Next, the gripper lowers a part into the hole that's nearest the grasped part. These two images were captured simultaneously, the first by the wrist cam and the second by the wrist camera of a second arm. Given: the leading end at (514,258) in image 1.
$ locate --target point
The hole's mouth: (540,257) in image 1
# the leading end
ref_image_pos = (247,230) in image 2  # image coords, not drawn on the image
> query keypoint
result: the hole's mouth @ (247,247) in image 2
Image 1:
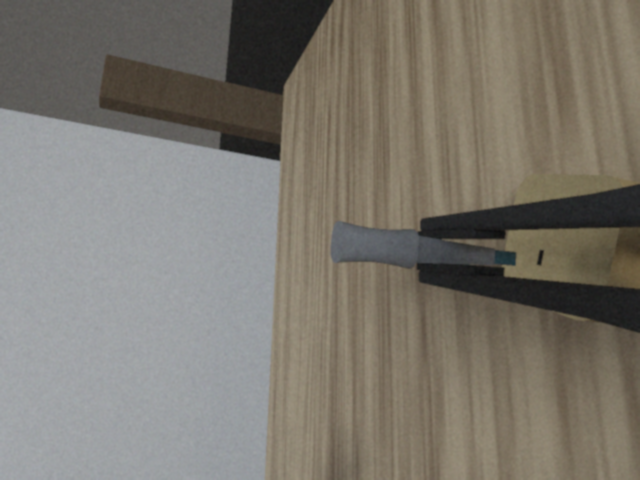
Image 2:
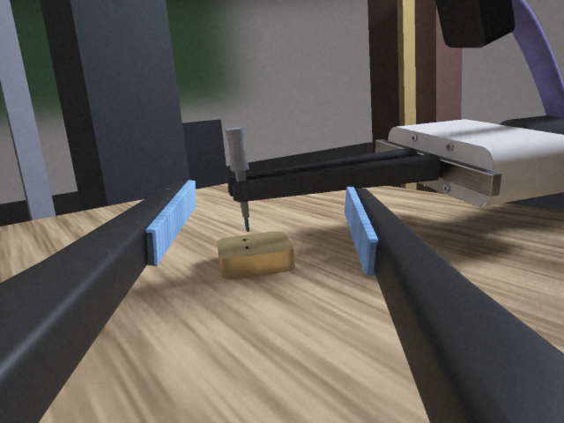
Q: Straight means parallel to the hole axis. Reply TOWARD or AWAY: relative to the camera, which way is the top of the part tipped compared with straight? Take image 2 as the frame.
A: TOWARD

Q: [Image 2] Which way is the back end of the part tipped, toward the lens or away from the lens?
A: Toward the lens

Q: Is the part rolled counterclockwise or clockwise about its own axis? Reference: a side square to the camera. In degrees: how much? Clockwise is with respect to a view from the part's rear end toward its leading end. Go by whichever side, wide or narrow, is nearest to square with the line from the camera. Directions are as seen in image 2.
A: Unclear from this view: somewhere between 18 deg clockwise and 44 deg counterclockwise. A closer look or another angle would help.

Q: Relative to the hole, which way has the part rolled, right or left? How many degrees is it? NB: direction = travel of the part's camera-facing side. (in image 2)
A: Right, 8 deg

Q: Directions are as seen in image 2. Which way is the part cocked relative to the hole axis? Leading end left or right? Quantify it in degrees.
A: Right, 1 deg

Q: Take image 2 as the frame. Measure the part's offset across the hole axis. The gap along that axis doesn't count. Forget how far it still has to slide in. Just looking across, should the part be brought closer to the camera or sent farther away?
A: farther away
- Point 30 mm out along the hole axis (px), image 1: (456,244)
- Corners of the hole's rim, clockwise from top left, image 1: (539,250), (543,250), (540,265), (537,264)
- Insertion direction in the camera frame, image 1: [0.93, 0.13, 0.35]
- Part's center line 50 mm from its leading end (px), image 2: (235,139)
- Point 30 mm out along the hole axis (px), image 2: (241,194)
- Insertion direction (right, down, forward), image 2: [0.08, 0.97, 0.24]
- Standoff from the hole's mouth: 10.2 mm
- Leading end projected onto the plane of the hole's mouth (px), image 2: (249,248)
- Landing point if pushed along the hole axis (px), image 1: (542,262)
